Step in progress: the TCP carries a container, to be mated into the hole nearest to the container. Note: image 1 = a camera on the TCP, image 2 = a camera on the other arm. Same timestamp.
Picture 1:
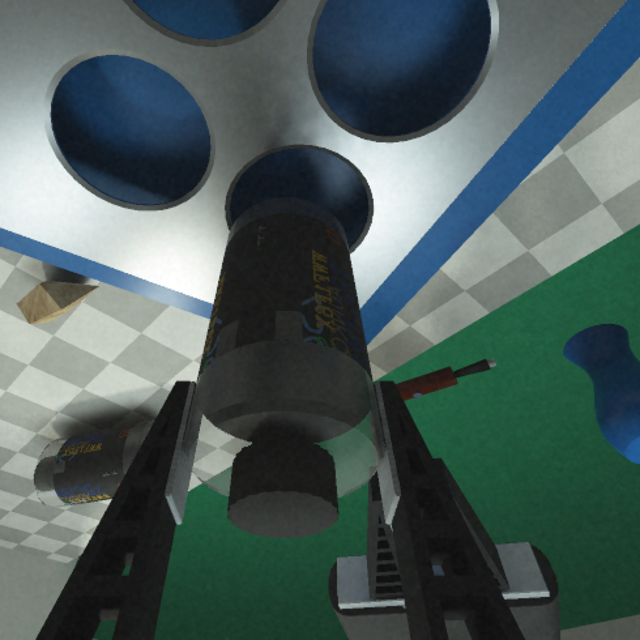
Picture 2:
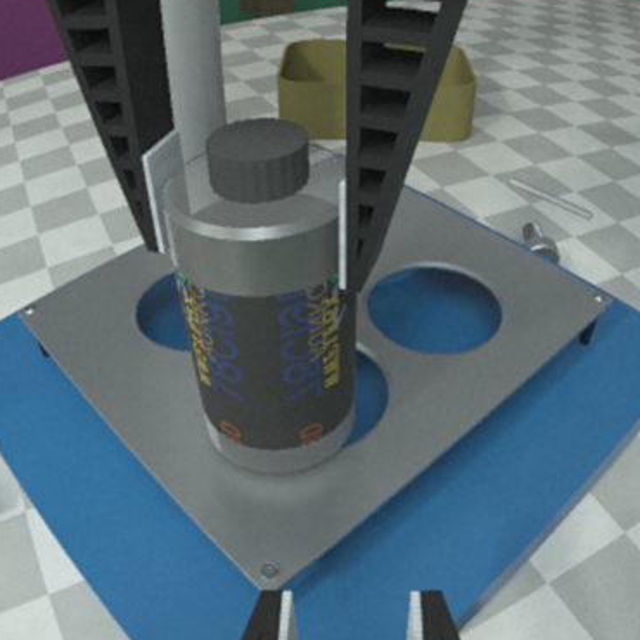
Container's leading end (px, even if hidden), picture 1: (287, 246)
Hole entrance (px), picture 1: (299, 214)
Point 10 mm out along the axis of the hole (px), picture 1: (299, 228)
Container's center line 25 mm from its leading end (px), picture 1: (286, 284)
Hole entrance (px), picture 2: (310, 389)
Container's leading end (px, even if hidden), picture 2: (280, 416)
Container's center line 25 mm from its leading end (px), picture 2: (275, 367)
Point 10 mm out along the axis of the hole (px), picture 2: (309, 370)
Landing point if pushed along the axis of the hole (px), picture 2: (280, 417)
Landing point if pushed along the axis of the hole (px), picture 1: (287, 246)
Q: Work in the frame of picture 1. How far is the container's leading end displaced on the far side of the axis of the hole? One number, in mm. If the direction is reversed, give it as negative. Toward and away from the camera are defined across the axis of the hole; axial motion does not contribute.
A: 16.5
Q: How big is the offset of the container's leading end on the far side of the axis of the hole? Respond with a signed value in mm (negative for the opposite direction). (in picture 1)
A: 16.5
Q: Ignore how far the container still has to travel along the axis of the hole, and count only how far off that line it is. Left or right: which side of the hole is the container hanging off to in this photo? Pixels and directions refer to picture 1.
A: left
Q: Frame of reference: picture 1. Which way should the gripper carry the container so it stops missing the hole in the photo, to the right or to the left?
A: It should carry it to the right.
